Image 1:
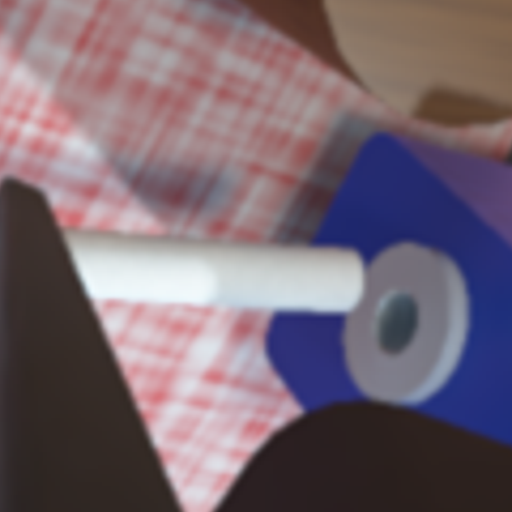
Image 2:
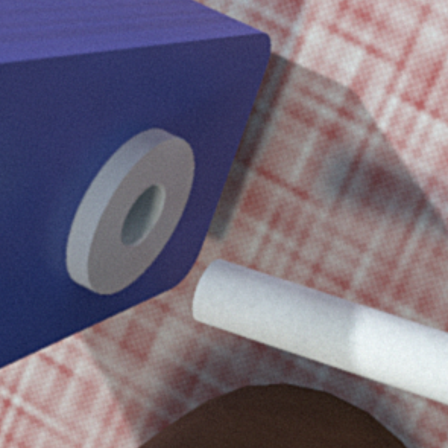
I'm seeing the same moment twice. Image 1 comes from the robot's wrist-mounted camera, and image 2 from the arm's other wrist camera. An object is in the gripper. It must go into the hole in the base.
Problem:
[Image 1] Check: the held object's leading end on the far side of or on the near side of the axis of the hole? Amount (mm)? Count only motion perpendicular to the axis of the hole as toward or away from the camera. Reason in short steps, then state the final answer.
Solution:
Image 1: tip at [345, 280], hole at [395, 322]
Image 2: tip at [209, 289], hole at [143, 216]
Let g be the gap along the axis, d the offset away from image 1's camera, and s the offset downward in image 1
s ≈ -3.8 mm
In image 1 it looks 6.7 mm out along the axis: 0.76 g + 0.65 d + 0.01 s = 6.7
In image 2 it looks 4.1 mm across the axis (down is positive): -0.77 d - 0.64 s = 4.1
Solving: g = 10.7 mm, d = -2.2 mm
Final answer: 2.2 mm to the near side
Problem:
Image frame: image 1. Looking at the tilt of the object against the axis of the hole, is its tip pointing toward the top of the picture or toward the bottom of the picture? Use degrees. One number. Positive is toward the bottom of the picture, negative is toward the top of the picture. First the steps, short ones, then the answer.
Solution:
Tip at [345, 280]
30 mm back along its center line: [110, 264]
If it were straight, that would be at [126, 235]
The difference has a component of 32.1 px toward the bottom of the picture
At about 9.41 px/mm, that's 32.1 / 9.41 = 3.4 mm
Its back end leans asin(3.4 / 30) = 7° that way, so its tip points toward the top of the picture
Final answer: -7
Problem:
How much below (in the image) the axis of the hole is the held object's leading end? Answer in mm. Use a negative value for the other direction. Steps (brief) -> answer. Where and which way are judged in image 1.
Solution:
Tip at [345, 280], hole at [395, 322]
Gap along the axis ≈ 10.6 mm
Pushed straight in, it lands at [412, 293]
Its miss has a component of 31.8 px toward the top of the picture
Scale that way ≈ 8.27 px/mm
Offset = 31.8 / 8.27 = 3.8 mm
Final answer: -3.8
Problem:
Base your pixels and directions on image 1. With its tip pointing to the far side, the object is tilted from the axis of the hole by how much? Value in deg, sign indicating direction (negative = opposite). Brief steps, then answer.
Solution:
Tip at [345, 280]
30 mm back along its center line: [110, 264]
If it were straight, that would be at [126, 235]
The difference has a component of 11.1 px to the far side
At about 4.57 px/mm, that's 11.1 / 4.57 = 2.4 mm
Its back end leans asin(2.4 / 30) = 5° that way, so its tip points to the near side
Final answer: -5
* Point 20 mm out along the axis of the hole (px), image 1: [264, 298]
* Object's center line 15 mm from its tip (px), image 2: [329, 329]
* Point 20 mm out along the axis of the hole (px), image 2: [293, 290]
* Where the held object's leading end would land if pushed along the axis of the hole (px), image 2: [130, 250]
